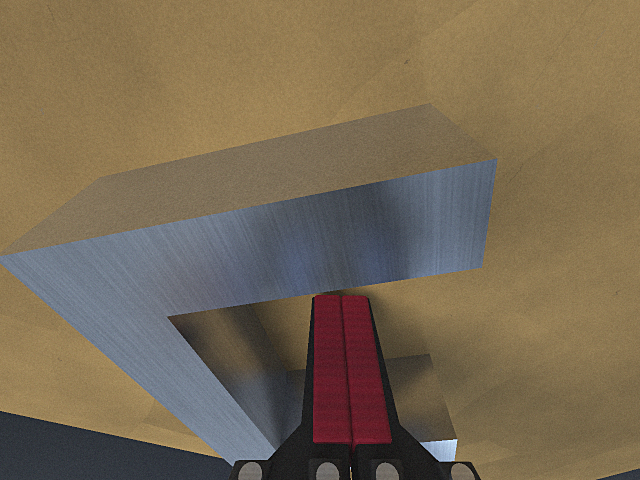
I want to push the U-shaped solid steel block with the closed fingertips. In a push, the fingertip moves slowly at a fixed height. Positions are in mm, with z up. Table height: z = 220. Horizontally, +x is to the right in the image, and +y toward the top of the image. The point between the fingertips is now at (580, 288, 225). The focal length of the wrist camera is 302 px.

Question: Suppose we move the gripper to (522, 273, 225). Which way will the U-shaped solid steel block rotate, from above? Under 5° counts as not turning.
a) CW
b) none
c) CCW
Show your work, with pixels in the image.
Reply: The push goes from (339, 311) to (183, 336).
In the image, it goes mostly left.
The center of mass is at (279, 349). Projected to the push's height, it's at (282, 322).
The push's line passes through the center of mass.
Pushing left, through the center of mass, slides it with almost no turn.
Answer: b
